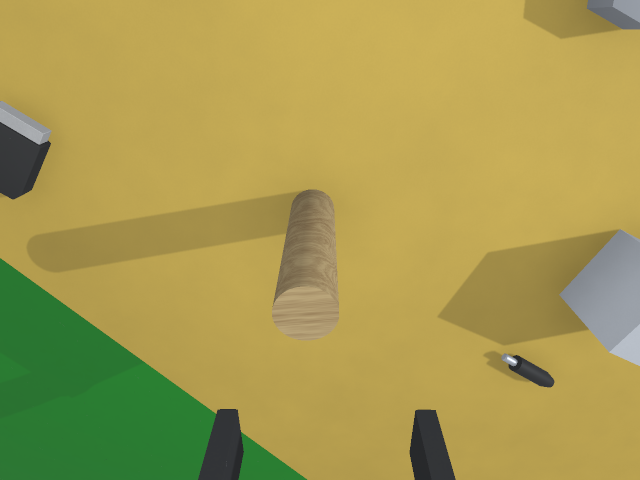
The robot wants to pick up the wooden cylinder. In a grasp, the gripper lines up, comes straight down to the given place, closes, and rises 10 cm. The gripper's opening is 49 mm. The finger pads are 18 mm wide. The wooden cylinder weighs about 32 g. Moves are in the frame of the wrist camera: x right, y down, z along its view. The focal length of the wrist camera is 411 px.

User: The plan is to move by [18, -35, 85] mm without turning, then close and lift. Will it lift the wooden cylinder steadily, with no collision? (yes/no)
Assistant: no

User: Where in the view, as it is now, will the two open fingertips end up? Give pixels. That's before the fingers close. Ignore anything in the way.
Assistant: [309, 277] and [408, 277]

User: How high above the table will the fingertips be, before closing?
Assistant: 55 mm

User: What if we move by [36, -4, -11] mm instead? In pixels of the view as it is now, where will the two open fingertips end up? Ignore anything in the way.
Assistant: [371, 430] and [558, 430]
